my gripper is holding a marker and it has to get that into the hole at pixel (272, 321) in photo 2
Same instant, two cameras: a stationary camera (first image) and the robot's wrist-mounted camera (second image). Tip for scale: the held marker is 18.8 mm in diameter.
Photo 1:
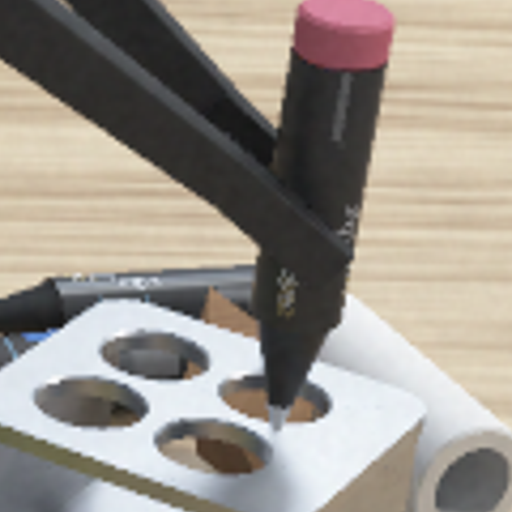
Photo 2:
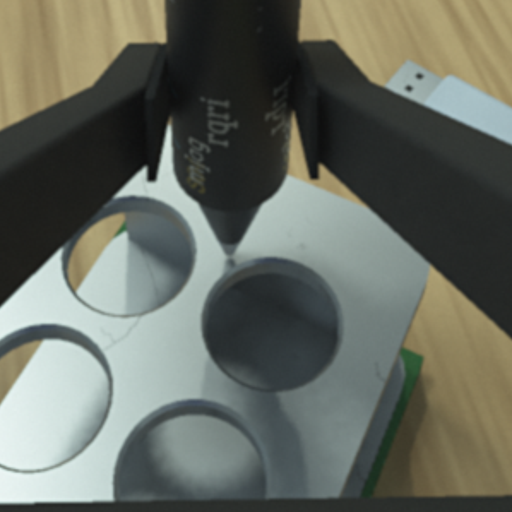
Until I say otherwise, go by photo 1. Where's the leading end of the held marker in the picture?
(275, 431)

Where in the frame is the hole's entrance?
(213, 445)

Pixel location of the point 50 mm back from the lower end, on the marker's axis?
(312, 212)

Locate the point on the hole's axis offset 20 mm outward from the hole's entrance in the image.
(226, 359)

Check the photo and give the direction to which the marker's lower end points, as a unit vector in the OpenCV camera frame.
[-0.07, 0.87, 0.49]

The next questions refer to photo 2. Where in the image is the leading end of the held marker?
(229, 251)

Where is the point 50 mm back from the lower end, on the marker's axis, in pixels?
(231, 71)

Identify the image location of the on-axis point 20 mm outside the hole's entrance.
(274, 260)

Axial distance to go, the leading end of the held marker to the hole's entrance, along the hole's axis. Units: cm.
0.1 cm

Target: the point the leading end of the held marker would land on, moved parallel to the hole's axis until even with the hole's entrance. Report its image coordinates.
(229, 255)

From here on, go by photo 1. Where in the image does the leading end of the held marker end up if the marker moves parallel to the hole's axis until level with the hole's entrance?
(274, 436)

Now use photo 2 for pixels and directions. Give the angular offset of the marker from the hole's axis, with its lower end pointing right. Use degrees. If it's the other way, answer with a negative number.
-1

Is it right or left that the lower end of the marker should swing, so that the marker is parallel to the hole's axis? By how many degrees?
Right, 1°

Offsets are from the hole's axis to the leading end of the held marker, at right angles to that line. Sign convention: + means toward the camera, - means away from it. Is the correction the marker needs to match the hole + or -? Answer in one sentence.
The correction is +.

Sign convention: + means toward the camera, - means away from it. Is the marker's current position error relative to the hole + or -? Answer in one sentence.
The error is -.

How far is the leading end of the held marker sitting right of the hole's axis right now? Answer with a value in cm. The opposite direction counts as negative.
-0.8

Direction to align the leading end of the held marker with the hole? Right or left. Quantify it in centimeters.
Right, 0.8 cm

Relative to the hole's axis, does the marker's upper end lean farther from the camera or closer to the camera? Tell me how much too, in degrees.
0°

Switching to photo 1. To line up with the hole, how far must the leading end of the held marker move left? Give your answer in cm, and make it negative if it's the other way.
1.2

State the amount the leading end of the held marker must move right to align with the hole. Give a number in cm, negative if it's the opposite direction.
-1.2
